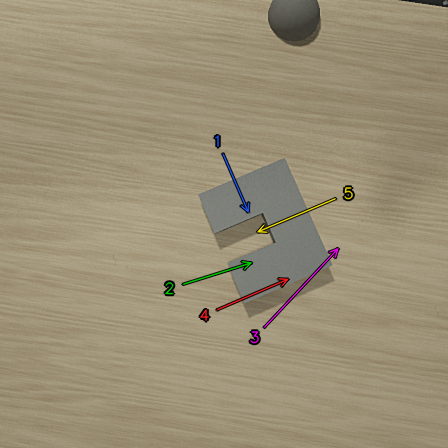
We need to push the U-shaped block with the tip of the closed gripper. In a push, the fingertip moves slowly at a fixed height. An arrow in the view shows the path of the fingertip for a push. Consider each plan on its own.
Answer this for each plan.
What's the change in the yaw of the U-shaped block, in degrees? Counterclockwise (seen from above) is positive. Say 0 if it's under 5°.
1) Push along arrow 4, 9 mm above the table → 37
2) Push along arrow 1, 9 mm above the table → 10
